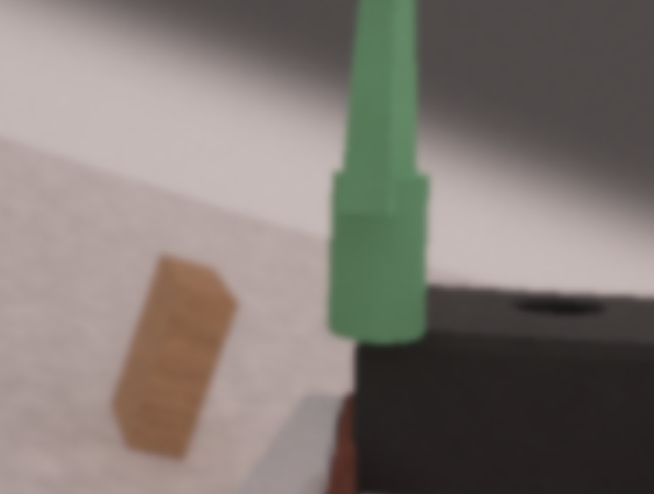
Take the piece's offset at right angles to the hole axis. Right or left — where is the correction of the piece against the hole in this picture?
Right
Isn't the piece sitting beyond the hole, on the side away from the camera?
No
